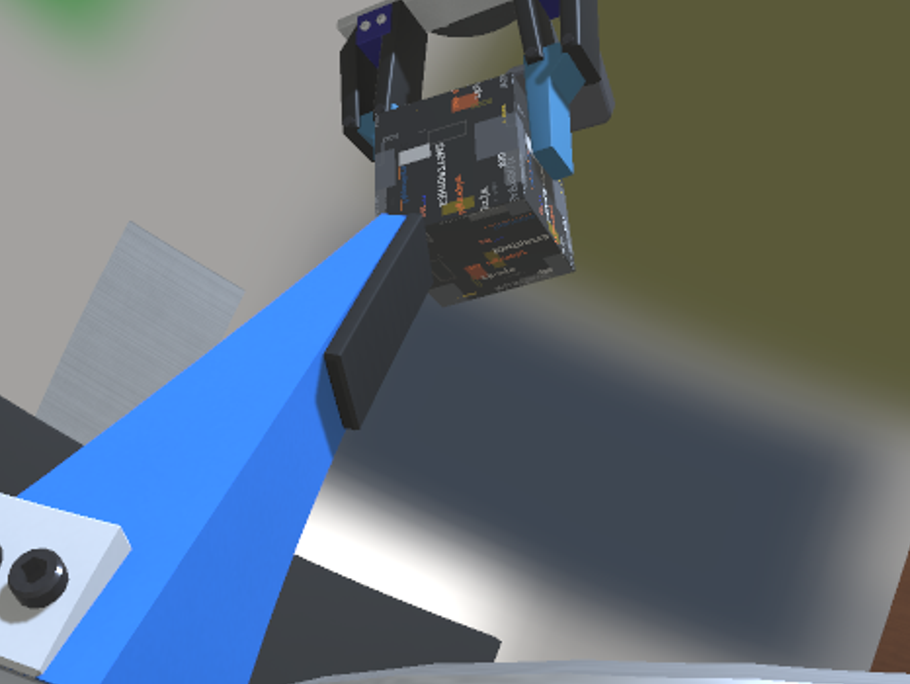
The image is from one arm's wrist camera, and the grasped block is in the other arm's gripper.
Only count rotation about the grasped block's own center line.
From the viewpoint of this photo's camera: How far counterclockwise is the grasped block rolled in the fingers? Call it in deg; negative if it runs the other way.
-5
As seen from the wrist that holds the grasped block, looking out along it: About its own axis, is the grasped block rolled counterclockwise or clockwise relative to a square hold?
counterclockwise
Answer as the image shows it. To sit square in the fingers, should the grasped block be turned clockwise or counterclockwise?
counterclockwise
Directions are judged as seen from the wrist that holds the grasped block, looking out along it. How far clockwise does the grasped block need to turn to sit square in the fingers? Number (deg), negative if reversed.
5
